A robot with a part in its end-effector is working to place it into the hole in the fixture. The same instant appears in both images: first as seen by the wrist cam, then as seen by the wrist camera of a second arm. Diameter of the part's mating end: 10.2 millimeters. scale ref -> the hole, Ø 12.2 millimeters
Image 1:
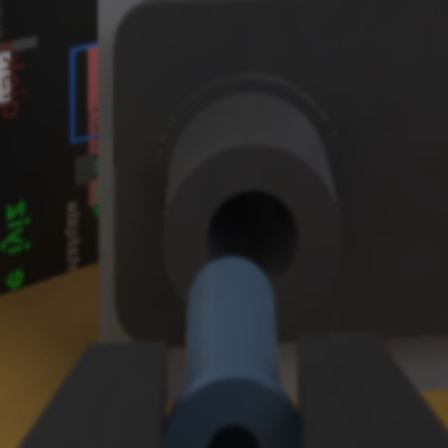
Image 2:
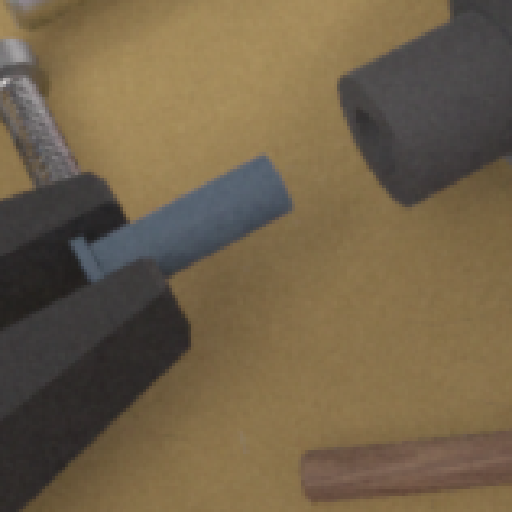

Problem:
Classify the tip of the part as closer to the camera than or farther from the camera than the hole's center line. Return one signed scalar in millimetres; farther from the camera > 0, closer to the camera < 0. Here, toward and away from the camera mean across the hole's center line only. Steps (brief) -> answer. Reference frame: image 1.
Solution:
Image 1: tip at (230,302), hole at (252,238)
Image 2: tip at (277,182), hole at (375,142)
Let g be the gap along the axis, d the offset away from image 1's camera, and s the offset to the right in image 1
s ≈ -3.0 mm
In image 1 it looks 6.5 mm out along the axis: 0.35 g + 0.94 d + 0.02 s = 6.5
In image 2 it looks 16.7 mm out along the axis: 0.97 g + 0.19 d - 0.18 s = 16.7
Solving: g = 16.5 mm, d = 0.8 mm
Final answer: 0.8
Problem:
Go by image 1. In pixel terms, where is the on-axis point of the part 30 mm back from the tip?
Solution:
(233,436)
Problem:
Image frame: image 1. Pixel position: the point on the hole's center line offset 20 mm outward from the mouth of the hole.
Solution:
(256,306)
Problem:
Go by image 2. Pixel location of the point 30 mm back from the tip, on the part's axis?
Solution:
(109,272)
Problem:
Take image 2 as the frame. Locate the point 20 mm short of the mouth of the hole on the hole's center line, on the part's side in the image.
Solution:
(265,200)
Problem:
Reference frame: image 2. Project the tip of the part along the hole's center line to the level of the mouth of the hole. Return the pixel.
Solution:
(366,135)
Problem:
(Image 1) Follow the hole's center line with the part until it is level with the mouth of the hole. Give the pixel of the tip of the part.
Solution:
(229,246)
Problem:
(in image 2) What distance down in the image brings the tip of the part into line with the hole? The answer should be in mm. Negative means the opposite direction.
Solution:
1.6
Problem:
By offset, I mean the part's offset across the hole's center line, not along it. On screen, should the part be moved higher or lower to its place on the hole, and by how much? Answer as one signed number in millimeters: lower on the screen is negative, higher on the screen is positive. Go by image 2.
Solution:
-1.6 mm
